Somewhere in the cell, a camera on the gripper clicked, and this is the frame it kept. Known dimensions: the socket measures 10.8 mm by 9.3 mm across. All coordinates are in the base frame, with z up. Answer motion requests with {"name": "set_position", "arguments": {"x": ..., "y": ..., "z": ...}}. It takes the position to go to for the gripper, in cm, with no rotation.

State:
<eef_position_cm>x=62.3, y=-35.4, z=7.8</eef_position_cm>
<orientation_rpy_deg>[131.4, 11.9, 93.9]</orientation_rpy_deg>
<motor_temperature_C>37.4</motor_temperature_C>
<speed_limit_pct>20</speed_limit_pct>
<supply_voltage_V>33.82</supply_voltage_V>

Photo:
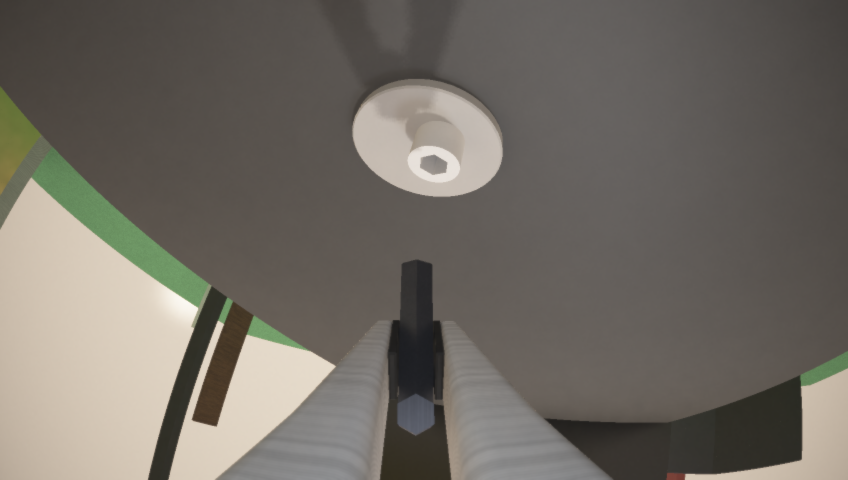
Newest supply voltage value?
33.82 V

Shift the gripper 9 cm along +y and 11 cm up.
{"name": "set_position", "arguments": {"x": 62.3, "y": -26.4, "z": 18.8}}
